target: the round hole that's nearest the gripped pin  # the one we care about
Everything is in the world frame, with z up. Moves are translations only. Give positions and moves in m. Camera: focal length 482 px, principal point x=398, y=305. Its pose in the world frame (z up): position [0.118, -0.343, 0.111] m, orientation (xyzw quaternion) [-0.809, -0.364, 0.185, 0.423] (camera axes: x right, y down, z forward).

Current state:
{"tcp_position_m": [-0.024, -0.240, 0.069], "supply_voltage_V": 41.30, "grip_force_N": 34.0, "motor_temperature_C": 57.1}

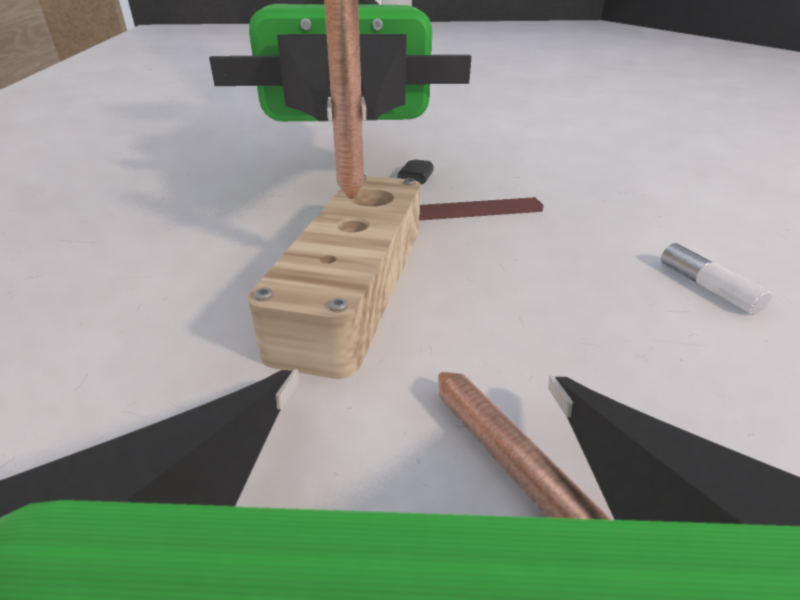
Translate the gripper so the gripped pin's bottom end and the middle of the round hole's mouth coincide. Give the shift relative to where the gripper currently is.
[0.000, 0.000, -0.012]
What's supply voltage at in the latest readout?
41.30 V
